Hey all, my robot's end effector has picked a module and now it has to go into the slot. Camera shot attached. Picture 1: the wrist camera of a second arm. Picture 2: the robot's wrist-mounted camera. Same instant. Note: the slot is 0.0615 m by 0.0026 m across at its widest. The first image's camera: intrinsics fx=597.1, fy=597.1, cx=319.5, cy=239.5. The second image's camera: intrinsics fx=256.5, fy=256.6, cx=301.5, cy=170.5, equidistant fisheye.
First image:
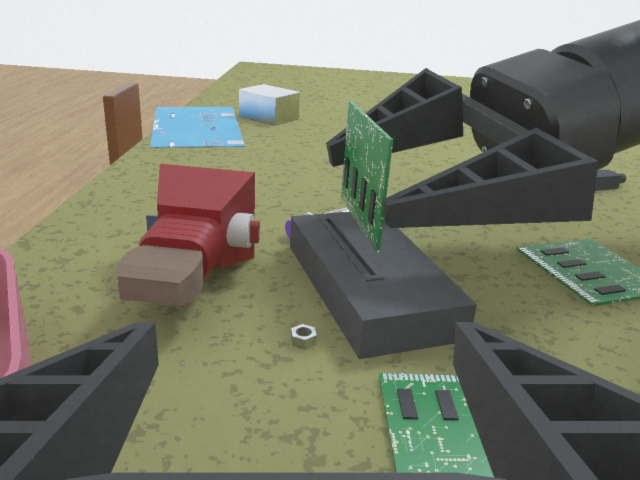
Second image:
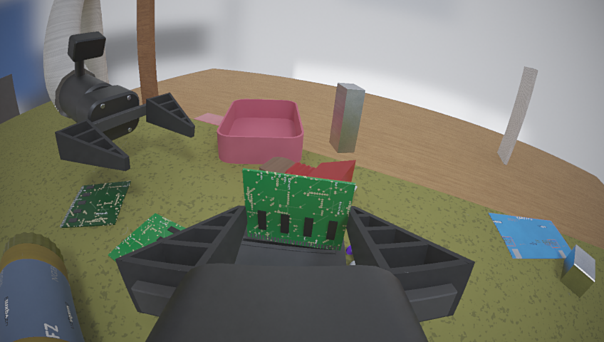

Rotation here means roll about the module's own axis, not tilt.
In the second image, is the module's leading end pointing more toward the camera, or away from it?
Away
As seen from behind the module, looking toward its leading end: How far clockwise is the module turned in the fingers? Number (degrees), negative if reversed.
+8
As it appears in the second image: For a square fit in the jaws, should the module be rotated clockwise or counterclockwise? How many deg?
Counterclockwise, 8 deg
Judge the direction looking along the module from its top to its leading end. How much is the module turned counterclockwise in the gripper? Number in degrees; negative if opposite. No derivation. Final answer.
-8
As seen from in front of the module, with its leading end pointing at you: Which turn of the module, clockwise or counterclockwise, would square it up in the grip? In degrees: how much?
Clockwise, 8 deg
